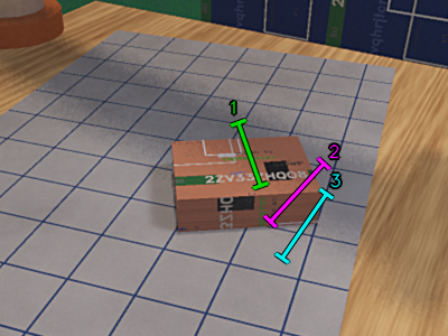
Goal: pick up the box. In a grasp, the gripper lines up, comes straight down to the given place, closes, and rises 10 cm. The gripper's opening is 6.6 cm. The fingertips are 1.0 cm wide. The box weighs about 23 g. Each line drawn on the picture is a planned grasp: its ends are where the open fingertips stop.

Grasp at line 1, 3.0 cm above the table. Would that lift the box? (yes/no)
no
